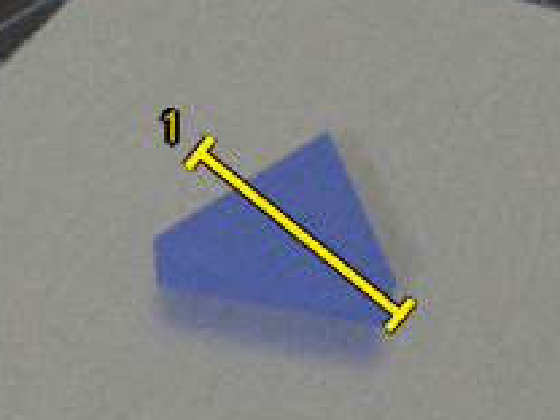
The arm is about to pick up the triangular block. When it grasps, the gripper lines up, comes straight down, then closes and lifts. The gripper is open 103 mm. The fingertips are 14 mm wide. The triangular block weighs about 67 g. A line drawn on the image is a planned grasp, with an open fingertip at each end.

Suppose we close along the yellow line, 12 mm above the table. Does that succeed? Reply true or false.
true
